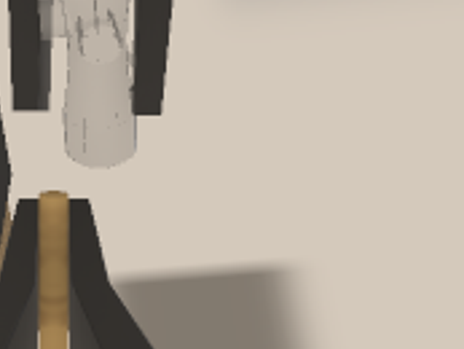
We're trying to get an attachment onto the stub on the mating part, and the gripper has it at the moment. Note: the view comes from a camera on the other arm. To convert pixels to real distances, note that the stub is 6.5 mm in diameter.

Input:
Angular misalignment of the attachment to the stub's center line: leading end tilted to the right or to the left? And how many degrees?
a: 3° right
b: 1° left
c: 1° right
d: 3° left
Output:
a
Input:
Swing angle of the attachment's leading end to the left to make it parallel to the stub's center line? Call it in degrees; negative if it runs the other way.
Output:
3
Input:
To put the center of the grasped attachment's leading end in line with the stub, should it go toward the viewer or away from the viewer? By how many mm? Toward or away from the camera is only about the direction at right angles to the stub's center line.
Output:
Can't tell exactly from this view: probably between 4 mm toward and 8 mm away. A closer look or another angle would help.
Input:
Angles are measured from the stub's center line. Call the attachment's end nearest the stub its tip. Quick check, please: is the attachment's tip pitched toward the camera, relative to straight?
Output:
No
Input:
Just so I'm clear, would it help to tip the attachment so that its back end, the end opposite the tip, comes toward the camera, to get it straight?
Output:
No
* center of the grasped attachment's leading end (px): (100, 148)
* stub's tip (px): (53, 193)
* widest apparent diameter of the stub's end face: 29 px
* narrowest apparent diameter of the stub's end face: 6 px
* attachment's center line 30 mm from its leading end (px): (95, 15)
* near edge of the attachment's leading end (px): (102, 168)
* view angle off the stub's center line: 78°
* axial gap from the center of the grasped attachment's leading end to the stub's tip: 10 mm
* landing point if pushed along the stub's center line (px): (100, 196)
